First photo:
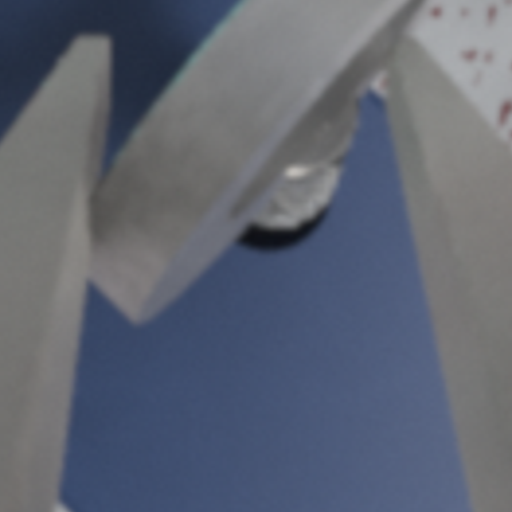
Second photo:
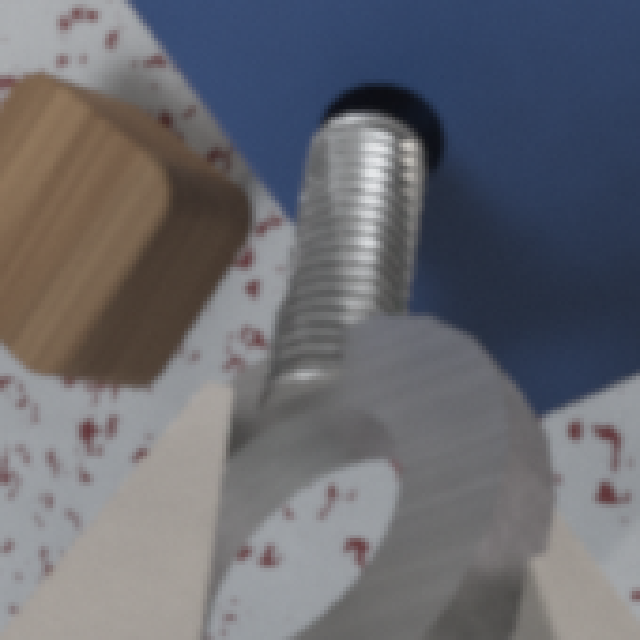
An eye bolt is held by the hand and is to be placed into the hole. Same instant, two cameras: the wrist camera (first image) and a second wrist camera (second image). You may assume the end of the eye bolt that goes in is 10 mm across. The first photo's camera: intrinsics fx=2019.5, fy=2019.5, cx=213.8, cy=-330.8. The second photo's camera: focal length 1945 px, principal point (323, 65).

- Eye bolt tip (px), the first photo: (277, 167)
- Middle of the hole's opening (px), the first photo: (268, 185)
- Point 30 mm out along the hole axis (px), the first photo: (299, 201)
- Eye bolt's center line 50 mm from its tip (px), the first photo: (301, 41)
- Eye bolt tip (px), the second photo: (368, 156)
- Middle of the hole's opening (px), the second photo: (382, 139)
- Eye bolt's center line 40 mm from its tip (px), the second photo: (303, 537)
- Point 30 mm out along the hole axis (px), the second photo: (336, 347)
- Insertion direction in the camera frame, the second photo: [0.13, -0.45, 0.88]
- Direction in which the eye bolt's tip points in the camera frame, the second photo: [0.13, -0.61, 0.79]
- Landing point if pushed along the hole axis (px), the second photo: (369, 150)
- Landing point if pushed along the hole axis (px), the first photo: (276, 167)
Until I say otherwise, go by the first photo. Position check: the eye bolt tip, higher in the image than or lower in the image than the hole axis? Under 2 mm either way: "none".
none
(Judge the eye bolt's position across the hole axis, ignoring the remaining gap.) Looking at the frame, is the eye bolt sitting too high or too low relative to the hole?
Too high
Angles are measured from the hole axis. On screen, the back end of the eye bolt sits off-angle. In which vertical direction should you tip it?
Down
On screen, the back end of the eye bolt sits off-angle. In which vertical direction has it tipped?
Up
